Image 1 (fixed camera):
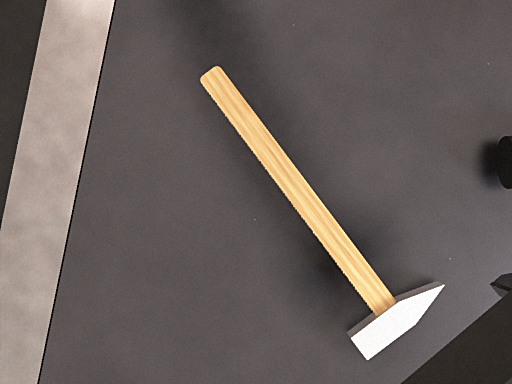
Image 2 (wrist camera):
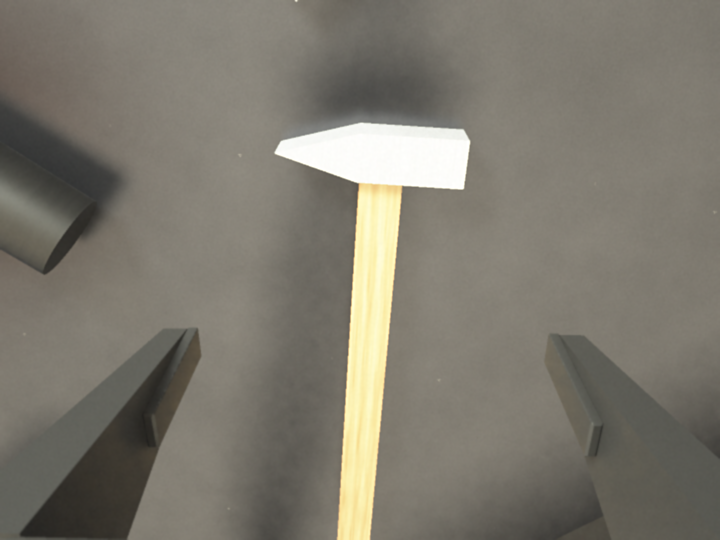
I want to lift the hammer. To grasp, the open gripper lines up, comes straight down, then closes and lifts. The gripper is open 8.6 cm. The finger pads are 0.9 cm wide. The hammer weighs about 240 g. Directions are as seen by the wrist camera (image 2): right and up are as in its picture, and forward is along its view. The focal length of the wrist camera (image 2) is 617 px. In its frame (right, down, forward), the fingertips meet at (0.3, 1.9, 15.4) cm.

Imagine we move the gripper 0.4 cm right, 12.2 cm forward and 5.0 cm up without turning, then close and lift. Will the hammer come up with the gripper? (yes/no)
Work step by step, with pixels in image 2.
Open fingertips: (280, 198) and (473, 201)
Their height above the table: 0.6 cm
Way in: clear.
The fingers overlap it by 0.9 cm from their tips.
Width at the pads: 1.8 cm
Once gripped, the pads press on it head-on.
Weight: about 240 g
Center of mass: (384, 195), 0.4 cm horizontally from the middle of where it's gripped
The pads can hold that.
Answer: yes
